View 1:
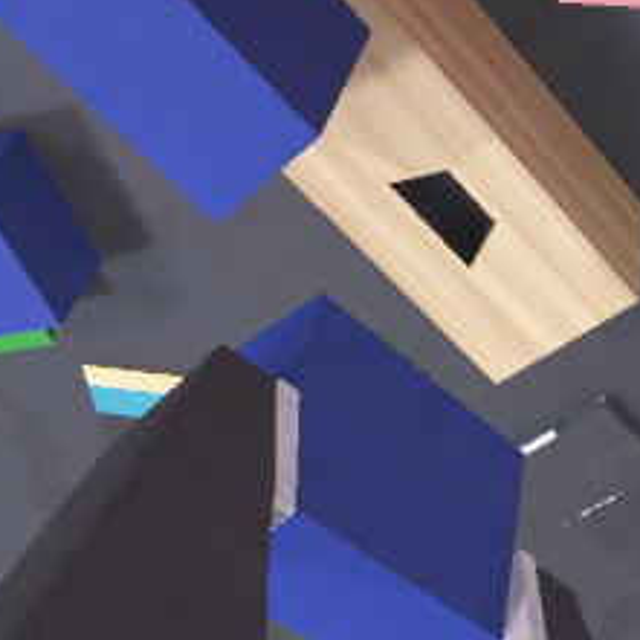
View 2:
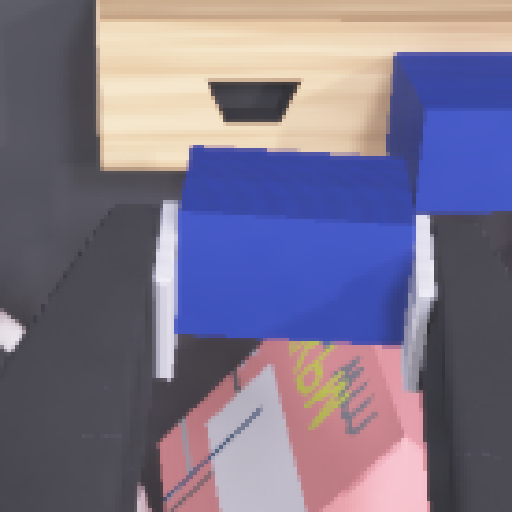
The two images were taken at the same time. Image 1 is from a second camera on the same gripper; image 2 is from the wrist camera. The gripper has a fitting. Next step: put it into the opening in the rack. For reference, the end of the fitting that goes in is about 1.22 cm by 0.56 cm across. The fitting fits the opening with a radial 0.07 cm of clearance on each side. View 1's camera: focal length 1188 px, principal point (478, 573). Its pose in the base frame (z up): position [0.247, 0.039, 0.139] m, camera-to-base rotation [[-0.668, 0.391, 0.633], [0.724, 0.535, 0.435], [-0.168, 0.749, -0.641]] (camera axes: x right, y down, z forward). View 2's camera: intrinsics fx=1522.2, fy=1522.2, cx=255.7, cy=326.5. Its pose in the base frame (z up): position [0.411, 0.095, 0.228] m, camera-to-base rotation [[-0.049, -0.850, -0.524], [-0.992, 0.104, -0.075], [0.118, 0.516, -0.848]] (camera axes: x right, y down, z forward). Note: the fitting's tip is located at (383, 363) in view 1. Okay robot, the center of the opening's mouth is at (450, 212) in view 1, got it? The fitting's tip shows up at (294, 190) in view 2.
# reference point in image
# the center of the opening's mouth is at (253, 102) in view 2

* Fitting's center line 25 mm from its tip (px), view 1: (339, 574)
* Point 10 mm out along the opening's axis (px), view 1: (434, 262)
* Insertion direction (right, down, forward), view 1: [0.17, -0.75, 0.64]
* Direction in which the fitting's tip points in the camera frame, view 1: [0.12, -0.84, 0.52]
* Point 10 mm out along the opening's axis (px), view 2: (261, 129)
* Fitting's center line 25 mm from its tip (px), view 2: (293, 271)
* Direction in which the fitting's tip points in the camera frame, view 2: [0.03, -0.46, 0.89]
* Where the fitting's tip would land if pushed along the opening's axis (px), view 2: (266, 102)
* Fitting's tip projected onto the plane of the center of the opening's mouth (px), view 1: (440, 200)
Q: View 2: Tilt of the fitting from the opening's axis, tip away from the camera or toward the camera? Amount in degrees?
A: Away, 6°
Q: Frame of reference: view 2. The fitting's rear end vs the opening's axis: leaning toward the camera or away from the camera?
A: Toward
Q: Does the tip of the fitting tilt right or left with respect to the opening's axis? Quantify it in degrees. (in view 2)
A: Right, 7°
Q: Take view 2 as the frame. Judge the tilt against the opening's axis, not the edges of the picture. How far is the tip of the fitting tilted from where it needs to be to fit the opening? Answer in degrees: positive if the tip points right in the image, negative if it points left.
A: +7°
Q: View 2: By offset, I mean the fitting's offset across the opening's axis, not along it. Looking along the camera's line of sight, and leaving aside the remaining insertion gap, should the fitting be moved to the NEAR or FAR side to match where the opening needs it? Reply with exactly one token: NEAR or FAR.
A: NEAR
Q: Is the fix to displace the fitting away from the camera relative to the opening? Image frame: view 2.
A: No
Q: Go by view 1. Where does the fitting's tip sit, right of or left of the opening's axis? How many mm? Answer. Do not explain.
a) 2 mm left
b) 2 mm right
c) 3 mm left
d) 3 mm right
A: a
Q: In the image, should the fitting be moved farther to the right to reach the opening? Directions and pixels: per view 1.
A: Yes
